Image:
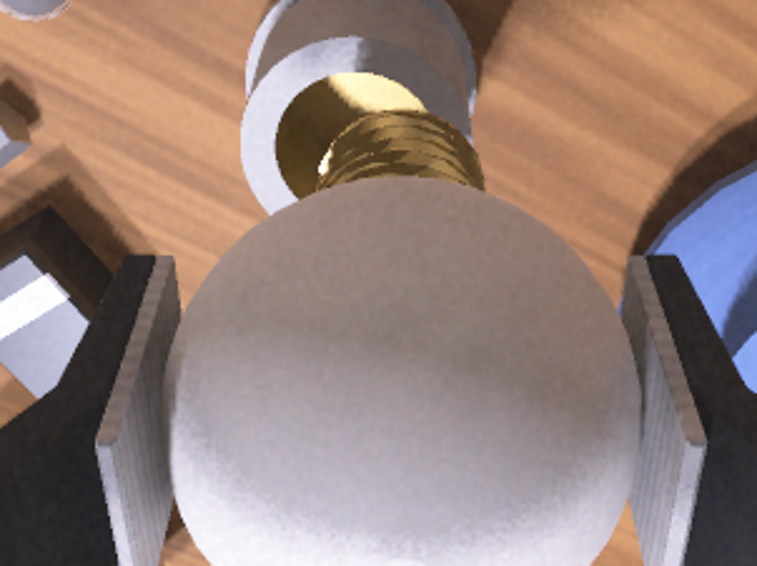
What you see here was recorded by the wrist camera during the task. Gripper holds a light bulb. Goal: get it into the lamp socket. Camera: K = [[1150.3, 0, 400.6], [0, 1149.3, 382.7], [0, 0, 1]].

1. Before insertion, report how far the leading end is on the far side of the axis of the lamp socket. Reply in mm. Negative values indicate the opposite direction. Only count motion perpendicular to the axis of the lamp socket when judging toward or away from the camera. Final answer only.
-2
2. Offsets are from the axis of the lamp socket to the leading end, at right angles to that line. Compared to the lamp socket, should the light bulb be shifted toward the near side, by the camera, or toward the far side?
Toward the far side, 2 mm.
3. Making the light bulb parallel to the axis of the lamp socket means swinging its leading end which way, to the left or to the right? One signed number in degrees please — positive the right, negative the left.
0
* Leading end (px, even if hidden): [401, 184]
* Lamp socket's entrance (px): [356, 151]
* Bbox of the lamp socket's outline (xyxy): [274, 72, 437, 223]
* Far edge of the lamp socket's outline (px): [354, 223]
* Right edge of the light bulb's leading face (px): [477, 187]
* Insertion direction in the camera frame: [0.00, -0.59, 0.81]
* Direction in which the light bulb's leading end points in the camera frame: [0.00, -0.59, 0.81]
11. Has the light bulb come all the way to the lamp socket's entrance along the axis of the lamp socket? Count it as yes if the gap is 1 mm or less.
No
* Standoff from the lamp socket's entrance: 16 mm
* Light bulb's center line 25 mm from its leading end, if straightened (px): [401, 267]
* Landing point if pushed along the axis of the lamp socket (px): [401, 141]
